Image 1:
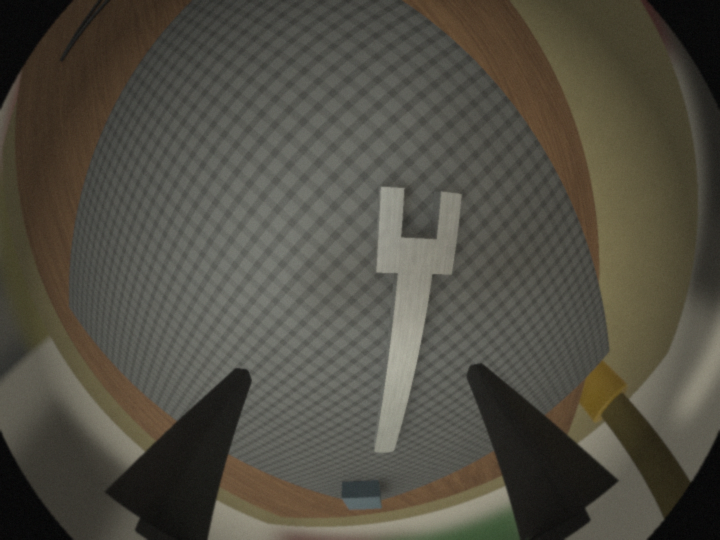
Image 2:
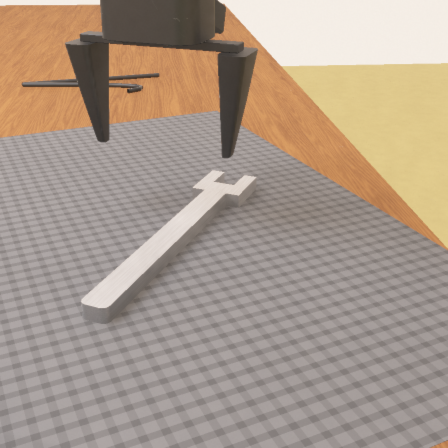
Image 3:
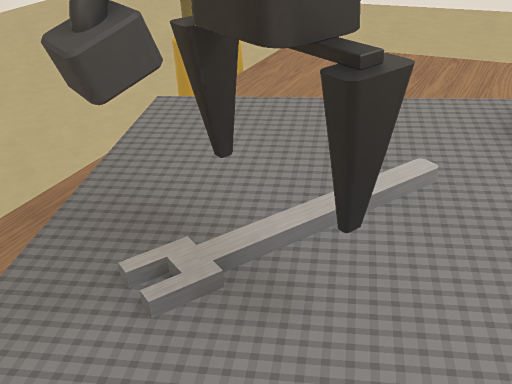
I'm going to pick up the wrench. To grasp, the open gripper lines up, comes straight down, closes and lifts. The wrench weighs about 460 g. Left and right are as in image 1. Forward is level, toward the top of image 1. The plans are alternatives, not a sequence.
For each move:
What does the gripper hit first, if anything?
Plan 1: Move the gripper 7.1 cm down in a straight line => The table
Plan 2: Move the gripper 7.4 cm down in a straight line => The table
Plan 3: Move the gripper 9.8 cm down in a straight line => The table
